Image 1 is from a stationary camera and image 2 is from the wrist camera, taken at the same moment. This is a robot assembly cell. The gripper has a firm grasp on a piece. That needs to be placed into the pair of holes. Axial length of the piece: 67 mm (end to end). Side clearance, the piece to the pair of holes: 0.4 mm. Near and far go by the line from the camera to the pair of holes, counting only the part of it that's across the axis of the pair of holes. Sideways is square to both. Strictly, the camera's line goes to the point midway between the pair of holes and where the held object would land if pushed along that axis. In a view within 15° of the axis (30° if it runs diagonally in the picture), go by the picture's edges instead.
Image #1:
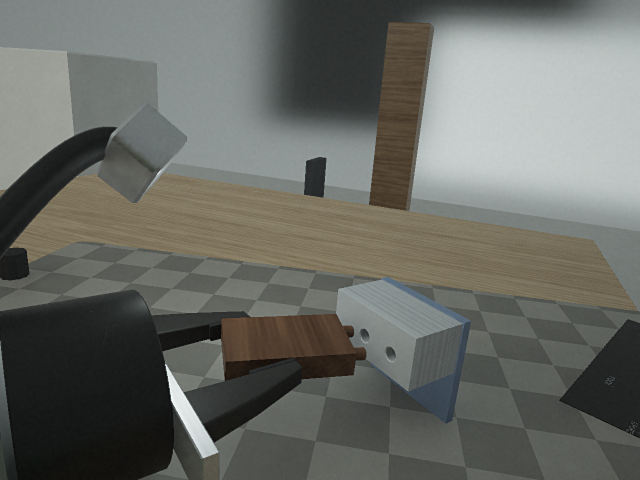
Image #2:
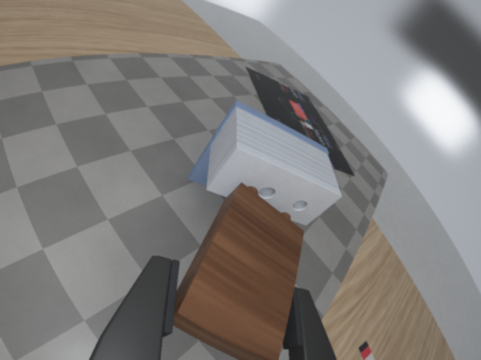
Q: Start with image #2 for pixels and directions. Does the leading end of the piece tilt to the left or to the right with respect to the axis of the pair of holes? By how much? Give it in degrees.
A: 14.5 degrees right

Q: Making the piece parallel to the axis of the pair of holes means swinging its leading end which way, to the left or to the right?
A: left

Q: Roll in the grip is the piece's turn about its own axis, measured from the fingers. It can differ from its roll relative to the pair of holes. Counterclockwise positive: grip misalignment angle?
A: -4.1°

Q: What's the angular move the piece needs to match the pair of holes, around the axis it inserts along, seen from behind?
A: 4.0 degrees counterclockwise

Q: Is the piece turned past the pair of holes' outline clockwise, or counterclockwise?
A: clockwise

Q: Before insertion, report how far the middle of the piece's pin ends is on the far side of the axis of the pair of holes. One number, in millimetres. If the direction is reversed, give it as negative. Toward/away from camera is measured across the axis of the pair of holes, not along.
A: -4.4

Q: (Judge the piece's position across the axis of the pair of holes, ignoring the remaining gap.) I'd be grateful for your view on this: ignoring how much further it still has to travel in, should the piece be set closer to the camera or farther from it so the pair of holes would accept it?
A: farther

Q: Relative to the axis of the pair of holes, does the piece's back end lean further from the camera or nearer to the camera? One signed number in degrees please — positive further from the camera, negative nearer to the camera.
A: -13.6
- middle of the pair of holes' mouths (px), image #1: [376, 344]
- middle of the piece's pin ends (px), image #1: [358, 341]
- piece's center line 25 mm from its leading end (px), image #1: [310, 344]
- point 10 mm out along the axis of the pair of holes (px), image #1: [361, 349]
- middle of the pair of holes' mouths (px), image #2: [284, 199]
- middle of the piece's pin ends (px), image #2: [268, 203]
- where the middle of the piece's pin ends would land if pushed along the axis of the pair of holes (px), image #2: [267, 195]
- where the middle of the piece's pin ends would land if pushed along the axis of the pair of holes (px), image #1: [365, 339]

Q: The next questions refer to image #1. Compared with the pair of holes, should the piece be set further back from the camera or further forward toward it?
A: Further forward
